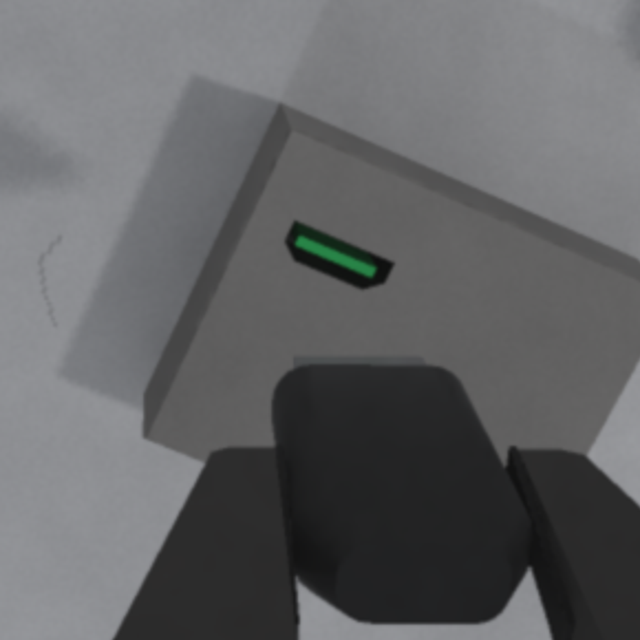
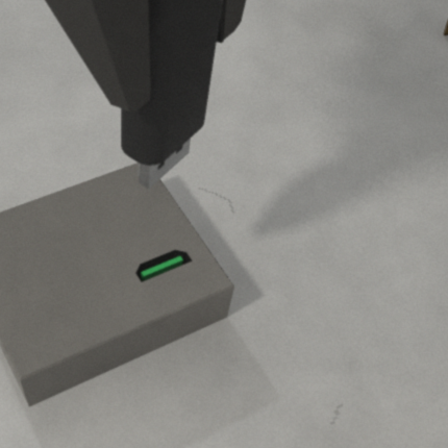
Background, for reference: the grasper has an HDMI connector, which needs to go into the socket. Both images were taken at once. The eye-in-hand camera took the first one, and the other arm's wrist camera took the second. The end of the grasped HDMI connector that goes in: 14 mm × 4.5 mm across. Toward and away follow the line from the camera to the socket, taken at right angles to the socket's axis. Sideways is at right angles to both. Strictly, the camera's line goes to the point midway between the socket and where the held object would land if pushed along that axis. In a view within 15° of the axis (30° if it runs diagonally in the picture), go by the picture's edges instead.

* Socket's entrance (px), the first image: (336, 258)
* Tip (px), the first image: (357, 375)
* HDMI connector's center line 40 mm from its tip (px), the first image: (418, 567)
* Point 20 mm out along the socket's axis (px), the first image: (358, 311)
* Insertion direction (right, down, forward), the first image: [-0.02, -0.23, 0.97]
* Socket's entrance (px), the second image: (162, 264)
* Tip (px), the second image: (160, 166)
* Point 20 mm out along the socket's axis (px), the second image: (165, 212)
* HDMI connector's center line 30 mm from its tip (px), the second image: (170, 43)
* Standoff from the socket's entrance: 31.1 mm
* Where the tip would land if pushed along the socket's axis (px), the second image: (156, 253)
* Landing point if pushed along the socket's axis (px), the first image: (323, 282)
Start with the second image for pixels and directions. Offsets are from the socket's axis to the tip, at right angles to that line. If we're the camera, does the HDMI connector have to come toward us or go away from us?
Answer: toward us
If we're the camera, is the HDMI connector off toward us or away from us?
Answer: away from us
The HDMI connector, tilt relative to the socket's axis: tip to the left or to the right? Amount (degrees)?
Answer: Left, 1°
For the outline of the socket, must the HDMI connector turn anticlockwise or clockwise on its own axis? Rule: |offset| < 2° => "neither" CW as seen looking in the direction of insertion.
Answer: Clockwise
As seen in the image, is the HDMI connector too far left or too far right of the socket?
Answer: Too far left
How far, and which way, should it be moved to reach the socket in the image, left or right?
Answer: 1.7 mm right
